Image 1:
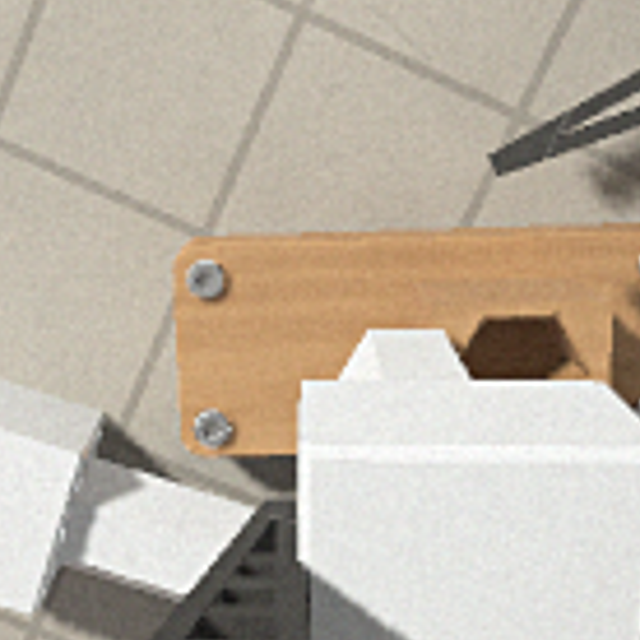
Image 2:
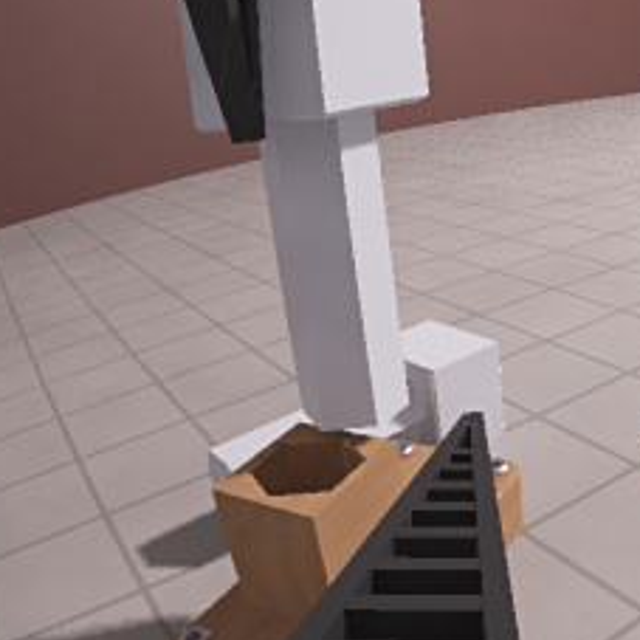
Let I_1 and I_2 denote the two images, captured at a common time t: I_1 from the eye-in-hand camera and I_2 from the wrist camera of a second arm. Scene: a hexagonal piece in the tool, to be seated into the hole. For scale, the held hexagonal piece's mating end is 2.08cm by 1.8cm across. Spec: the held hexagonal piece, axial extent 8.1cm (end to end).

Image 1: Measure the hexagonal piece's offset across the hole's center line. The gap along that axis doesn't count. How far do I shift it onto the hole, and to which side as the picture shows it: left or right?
17.4 mm to the right
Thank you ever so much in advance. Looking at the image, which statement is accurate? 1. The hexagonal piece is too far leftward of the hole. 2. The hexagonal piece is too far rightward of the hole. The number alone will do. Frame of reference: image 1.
1
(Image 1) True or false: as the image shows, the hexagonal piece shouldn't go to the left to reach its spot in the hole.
True
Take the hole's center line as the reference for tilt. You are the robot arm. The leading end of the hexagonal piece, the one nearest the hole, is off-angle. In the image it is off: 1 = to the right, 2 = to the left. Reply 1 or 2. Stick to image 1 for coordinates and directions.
1
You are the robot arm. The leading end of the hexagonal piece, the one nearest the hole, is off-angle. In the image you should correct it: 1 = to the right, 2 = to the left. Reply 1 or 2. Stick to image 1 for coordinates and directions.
2
